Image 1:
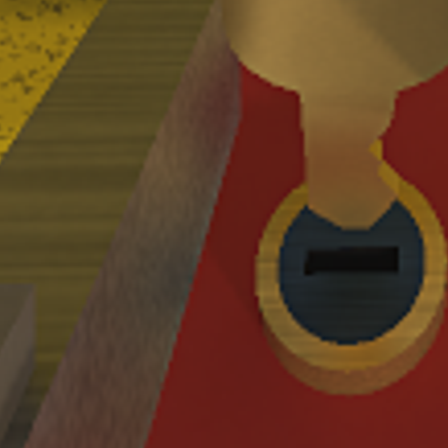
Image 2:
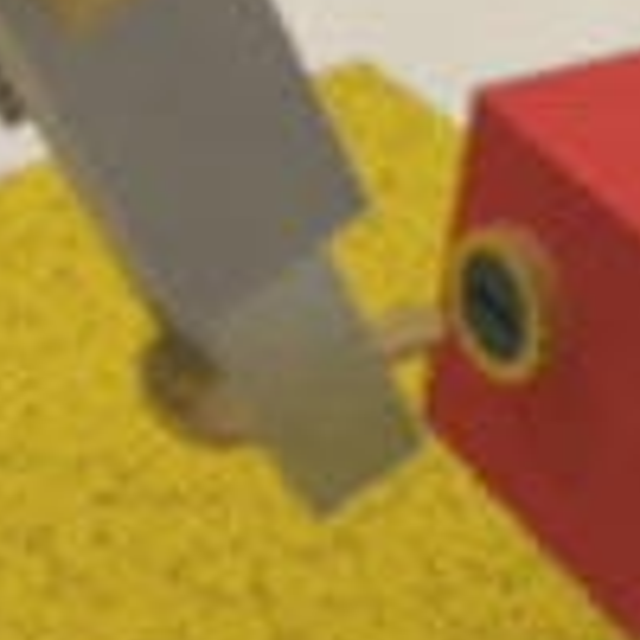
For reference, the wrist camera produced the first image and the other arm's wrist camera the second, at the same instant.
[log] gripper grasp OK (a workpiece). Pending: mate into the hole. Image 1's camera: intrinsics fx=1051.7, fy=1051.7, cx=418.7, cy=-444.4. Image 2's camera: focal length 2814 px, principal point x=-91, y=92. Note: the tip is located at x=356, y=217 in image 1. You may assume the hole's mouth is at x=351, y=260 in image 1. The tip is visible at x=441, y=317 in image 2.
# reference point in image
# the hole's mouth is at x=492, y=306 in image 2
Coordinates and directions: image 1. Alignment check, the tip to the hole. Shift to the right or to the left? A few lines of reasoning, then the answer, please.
Tip at x=356, y=217, hole at x=351, y=260
Gap along the axis ≈ 6.9 mm
Pushed straight in, it lands at x=359, y=258
Its miss has a component of 7.3 px to the right
Scale that way ≈ 10.21 px/mm
Offset = 7.3 / 10.21 = 0.7 mm
Answer: Left
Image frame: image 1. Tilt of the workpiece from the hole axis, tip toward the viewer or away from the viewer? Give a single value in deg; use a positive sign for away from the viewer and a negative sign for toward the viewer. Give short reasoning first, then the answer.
Tip at x=356, y=217
20 mm back along its center line: x=350, y=76
If it were straight, that would be at x=349, y=85
The difference has a component of 8.9 px away from the viewer
At about 10.52 px/mm, that's 8.9 / 10.52 = 0.8 mm
Its rear end leans asin(0.8 / 20) = 2° that way, so its tip points toward the viewer
Answer: -2
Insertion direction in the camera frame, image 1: [0.00, 0.88, 0.48]
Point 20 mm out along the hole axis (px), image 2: x=352, y=344
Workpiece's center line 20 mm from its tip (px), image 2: x=298, y=361
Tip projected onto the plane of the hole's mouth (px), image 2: x=489, y=304
